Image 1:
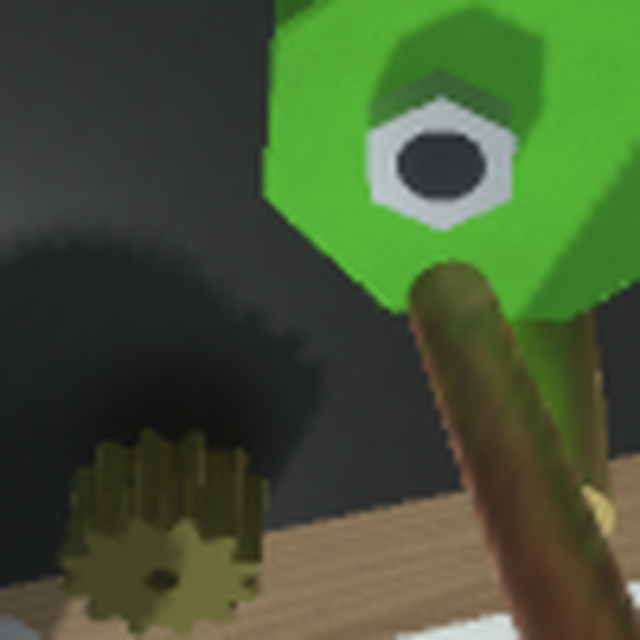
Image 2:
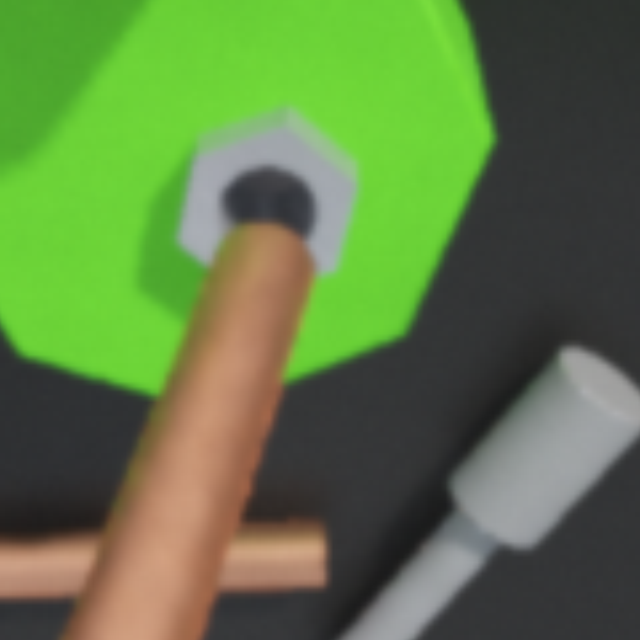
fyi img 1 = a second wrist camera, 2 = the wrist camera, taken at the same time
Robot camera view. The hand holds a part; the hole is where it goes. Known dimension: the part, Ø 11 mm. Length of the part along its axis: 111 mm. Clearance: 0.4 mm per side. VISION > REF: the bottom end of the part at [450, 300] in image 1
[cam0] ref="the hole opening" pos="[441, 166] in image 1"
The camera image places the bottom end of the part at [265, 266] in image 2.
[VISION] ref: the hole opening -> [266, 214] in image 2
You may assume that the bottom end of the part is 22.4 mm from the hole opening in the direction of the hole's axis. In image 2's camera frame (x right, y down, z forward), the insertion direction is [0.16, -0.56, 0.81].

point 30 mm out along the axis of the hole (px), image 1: [450, 319]
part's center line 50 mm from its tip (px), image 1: [540, 531]
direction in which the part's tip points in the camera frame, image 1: [-0.31, -0.50, 0.81]
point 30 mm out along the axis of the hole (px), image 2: [257, 332]
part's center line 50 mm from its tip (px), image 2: [137, 623]
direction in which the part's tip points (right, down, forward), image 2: [0.32, -0.71, 0.62]
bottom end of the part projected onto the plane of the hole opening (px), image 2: [271, 183]
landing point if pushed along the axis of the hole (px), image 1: [443, 189]

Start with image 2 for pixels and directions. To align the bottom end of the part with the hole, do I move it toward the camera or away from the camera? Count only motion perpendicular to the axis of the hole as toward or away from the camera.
away

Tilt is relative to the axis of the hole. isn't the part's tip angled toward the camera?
yes

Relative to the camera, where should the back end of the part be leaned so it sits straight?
Toward the camera

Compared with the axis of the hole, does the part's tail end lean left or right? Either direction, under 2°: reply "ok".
left

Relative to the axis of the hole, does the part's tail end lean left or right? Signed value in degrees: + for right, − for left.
-9.8
